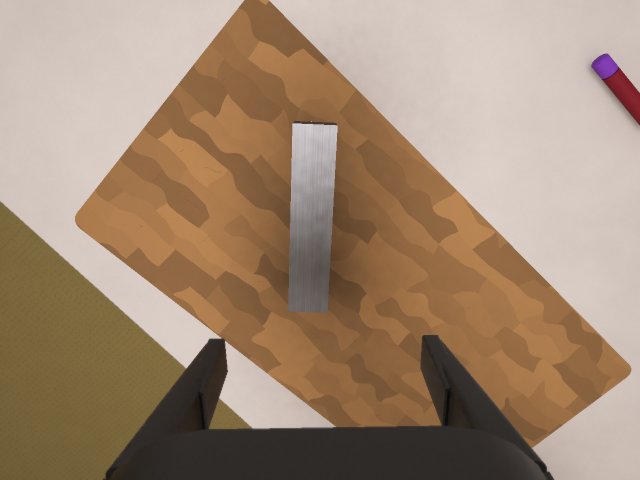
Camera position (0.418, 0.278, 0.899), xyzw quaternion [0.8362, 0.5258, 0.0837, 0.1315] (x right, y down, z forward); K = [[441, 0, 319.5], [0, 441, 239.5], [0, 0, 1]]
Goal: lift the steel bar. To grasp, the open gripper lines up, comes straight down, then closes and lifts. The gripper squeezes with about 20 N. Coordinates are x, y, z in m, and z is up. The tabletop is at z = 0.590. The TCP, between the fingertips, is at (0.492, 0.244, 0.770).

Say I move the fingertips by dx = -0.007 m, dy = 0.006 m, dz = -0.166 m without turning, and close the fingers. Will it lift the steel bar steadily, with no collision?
Yes.

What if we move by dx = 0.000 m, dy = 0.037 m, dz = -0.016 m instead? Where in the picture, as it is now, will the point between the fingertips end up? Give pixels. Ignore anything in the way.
(416, 290)

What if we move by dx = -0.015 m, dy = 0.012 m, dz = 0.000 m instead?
(337, 302)
